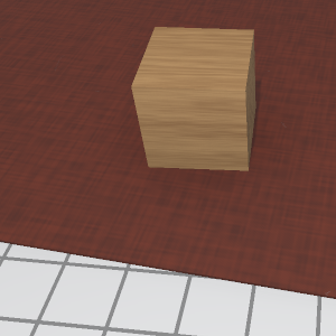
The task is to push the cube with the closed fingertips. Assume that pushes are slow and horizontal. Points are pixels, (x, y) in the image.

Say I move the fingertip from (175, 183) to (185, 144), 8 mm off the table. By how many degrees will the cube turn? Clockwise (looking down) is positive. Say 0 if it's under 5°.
8
